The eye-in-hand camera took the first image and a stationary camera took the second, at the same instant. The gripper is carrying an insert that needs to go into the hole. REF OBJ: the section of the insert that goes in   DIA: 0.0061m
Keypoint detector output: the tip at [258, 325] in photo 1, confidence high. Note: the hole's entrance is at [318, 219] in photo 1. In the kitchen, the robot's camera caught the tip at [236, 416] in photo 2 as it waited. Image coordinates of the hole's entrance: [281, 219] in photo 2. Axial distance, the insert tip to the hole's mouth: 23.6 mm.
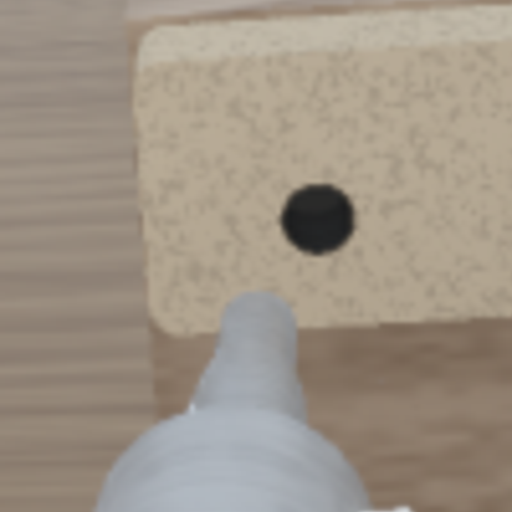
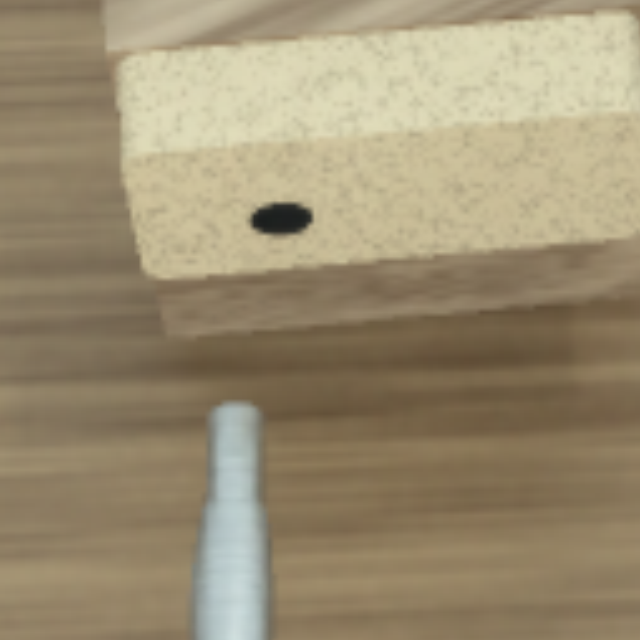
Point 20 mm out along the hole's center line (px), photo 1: [329, 303]
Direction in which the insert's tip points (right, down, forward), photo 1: [0.08, -0.24, 0.97]
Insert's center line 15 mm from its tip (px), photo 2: [233, 542]
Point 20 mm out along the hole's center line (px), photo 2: [290, 381]
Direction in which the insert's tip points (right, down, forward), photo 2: [-0.04, -0.81, 0.58]
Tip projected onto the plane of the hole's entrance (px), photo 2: [227, 224]
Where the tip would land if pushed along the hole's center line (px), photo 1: [253, 223]
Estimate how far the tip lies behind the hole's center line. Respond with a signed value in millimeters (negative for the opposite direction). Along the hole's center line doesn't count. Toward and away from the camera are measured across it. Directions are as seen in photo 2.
0.4
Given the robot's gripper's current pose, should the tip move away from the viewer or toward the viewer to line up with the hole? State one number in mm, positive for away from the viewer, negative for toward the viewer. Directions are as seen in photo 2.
-0.4
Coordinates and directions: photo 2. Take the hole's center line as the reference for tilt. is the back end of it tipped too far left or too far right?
left
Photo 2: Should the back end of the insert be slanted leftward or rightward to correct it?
It should be slanted rightward.
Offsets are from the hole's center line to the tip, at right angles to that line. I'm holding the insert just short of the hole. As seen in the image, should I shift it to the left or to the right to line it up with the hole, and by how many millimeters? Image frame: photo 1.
To the right, 5.9 mm
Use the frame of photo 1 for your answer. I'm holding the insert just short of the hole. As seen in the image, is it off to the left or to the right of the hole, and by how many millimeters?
To the left, 5.9 mm
